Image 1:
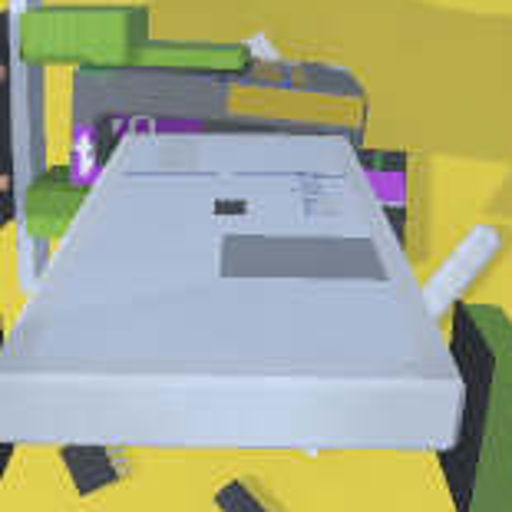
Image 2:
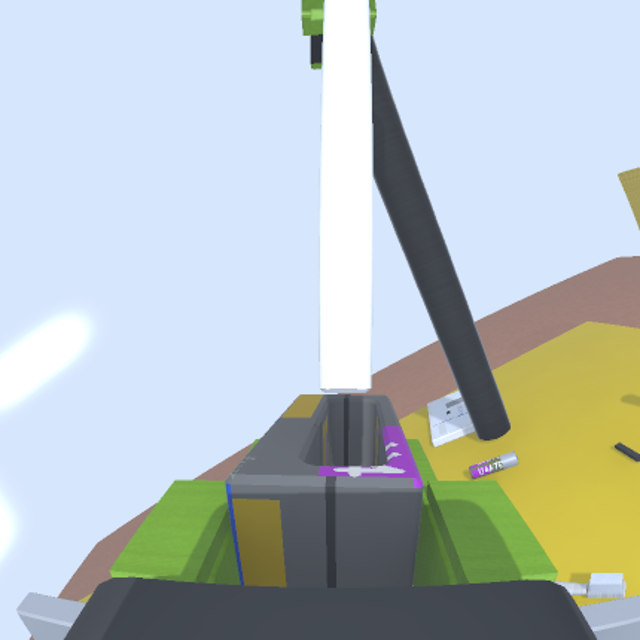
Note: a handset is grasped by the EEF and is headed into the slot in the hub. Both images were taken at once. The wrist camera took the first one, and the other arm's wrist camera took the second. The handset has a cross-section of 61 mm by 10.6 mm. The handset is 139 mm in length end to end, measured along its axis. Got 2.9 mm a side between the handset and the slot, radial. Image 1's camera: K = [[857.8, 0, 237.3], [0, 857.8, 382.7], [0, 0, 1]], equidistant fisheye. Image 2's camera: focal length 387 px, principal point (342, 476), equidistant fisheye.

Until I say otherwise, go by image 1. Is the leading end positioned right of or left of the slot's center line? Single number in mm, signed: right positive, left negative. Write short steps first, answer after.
Leading end at (235, 151), slot at (209, 149)
Gap along the axis ≈ 11.2 mm
Pushed straight in, it lands at (235, 142)
Its miss has a component of 26.1 px right
Scale that way ≈ 3.51 px/mm
Offset = 26.1 / 3.51 = 7.4 mm
Answer: 7.4
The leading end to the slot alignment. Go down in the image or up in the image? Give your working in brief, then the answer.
Leading end at (235, 151), slot at (209, 149)
Gap along the axis ≈ 11.2 mm
Pushed straight in, it lands at (235, 142)
Its miss has a component of 7.0 px up in the image
Scale that way ≈ 3.37 px/mm
Offset = 7.0 / 3.37 = 2.1 mm
Answer: Down
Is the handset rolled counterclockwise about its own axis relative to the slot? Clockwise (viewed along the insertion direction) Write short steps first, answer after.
Across its leading end, its midline runs from (127, 151) to (343, 154)
Matched to the slot, that would run from (128, 143) to (342, 162)
So it's rolled about 4° counterclockwise
Answer: Yes
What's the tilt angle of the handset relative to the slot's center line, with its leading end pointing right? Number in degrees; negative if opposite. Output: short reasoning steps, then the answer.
Leading end at (235, 151)
50 mm back along its center line: (233, 205)
If it were straight, that would be at (233, 205)
The difference has a component of 0.0 px left
At about 4.59 px/mm, that's 0.0 / 4.59 = 0.0 mm
Its back end leans asin(0.0 / 50) = 0° that way
Answer: 0
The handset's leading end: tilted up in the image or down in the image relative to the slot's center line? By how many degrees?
0 degrees
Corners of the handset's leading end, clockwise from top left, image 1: (127, 136), (343, 139), (342, 168), (128, 165)
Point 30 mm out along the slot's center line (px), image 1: (205, 176)
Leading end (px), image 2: (341, 375)
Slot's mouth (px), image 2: (350, 421)
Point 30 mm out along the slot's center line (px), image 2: (351, 306)
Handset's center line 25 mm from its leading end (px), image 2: (341, 285)
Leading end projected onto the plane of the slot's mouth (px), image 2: (341, 415)
